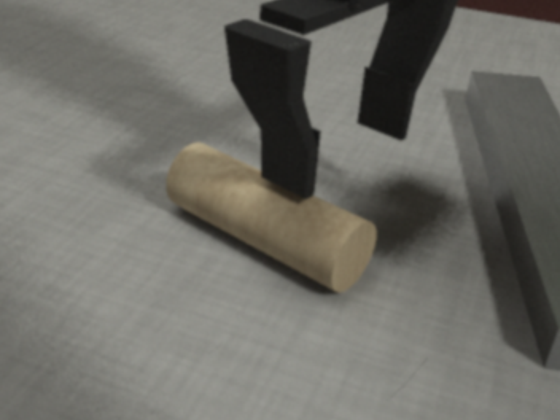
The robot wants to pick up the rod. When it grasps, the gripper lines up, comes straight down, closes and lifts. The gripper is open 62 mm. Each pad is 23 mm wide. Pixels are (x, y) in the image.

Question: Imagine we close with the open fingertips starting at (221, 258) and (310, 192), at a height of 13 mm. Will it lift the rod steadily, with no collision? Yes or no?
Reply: Yes
